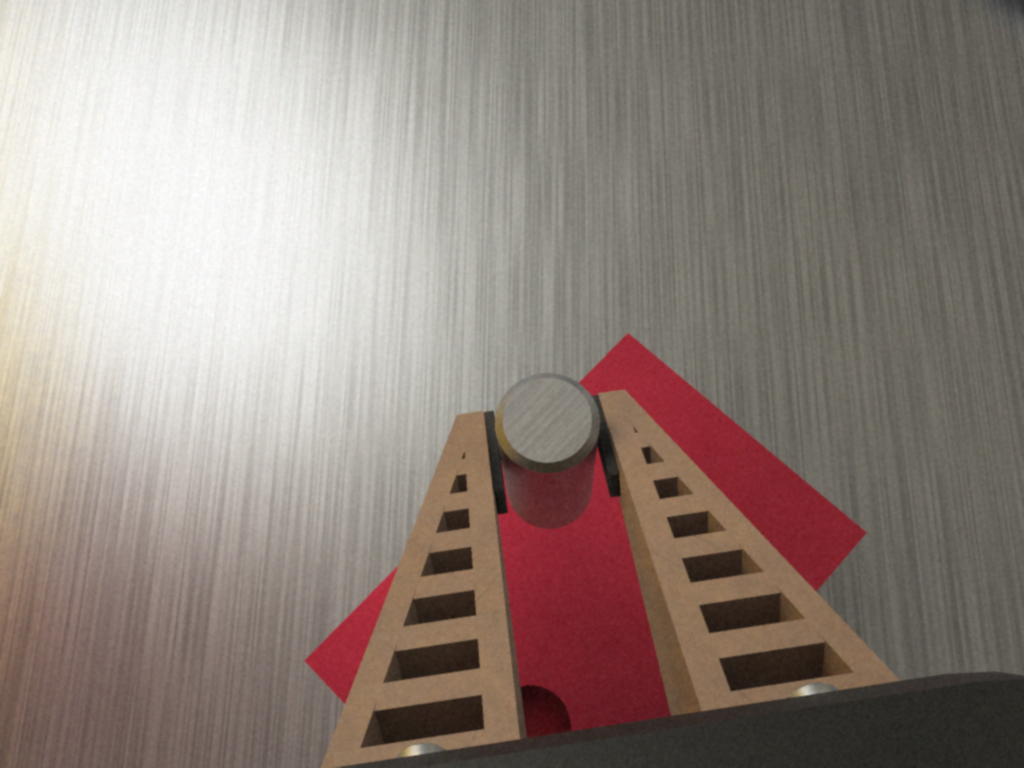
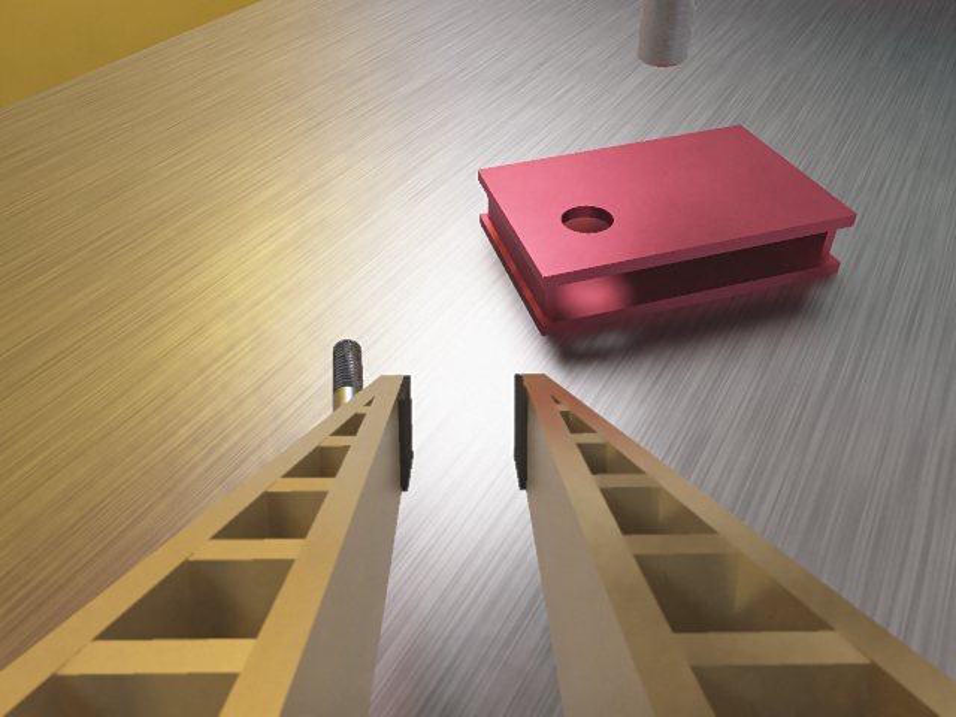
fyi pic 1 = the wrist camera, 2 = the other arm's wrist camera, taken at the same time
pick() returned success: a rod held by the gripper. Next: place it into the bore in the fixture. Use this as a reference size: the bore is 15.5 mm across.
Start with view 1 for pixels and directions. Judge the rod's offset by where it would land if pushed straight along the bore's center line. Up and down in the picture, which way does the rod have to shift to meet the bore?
Down
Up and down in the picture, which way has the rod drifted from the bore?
Up
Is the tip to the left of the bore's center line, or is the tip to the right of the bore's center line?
right
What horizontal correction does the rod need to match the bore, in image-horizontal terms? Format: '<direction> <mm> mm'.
left 4.3 mm
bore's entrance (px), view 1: [530, 727]
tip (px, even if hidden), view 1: [549, 488]
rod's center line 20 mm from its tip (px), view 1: [548, 456]
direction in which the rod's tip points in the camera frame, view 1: [0.04, 0.34, 0.94]
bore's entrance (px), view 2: [587, 219]
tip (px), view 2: [661, 59]
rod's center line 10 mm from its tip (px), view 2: [666, 23]
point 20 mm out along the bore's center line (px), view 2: [591, 156]
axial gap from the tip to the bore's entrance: 34.4 mm
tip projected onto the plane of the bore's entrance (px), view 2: [648, 167]
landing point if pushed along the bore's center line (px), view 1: [550, 530]
